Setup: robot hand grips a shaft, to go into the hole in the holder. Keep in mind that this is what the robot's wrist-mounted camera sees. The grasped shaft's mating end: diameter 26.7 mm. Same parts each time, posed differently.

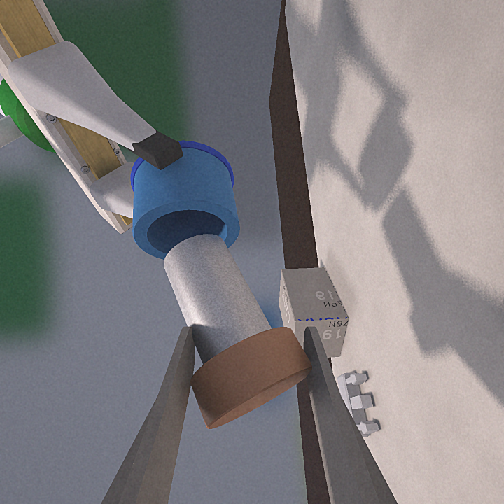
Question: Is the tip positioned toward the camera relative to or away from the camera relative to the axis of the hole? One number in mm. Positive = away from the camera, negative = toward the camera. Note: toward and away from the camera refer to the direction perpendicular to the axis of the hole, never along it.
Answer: 5.4
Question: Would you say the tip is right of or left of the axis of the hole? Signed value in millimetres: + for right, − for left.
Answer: 2.1
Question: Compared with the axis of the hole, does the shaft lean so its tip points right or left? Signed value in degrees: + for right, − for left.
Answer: -17
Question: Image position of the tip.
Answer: (195, 255)
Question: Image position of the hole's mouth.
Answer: (188, 235)

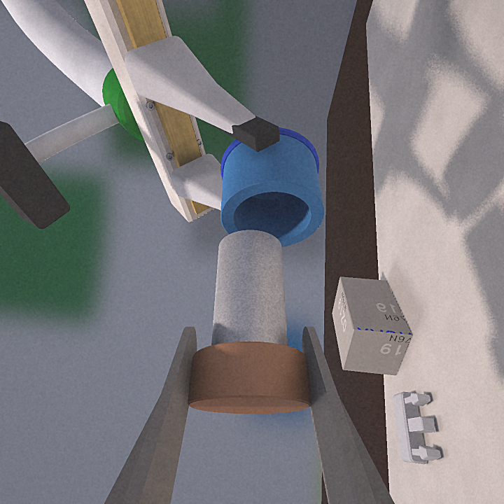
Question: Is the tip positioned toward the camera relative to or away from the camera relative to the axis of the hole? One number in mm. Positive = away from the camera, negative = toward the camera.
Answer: 8.1
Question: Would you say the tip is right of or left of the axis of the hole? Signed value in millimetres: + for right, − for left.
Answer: -9.4
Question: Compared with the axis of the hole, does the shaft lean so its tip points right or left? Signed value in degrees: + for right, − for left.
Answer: 0
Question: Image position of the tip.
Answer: (250, 249)
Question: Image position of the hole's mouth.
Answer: (271, 219)
